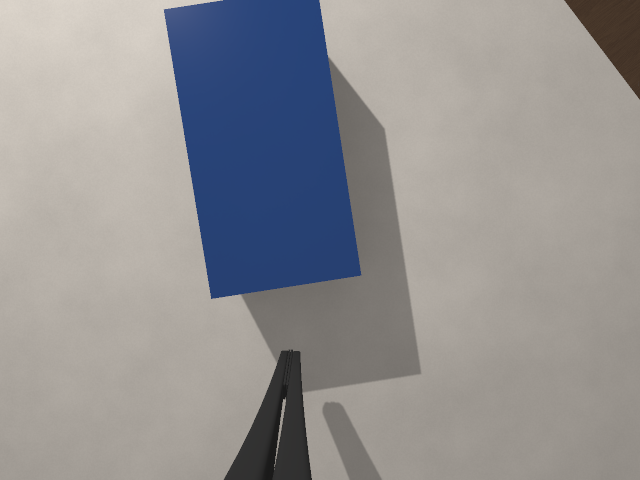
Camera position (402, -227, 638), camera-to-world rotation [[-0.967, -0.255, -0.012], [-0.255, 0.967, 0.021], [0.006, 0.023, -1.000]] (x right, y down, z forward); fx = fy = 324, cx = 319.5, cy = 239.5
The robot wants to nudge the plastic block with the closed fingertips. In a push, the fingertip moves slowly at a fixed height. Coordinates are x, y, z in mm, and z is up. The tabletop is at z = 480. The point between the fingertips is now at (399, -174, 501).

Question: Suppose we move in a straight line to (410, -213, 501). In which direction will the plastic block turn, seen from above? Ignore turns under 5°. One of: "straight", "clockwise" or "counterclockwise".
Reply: straight

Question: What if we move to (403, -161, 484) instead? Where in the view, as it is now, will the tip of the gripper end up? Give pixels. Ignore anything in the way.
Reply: (280, 364)
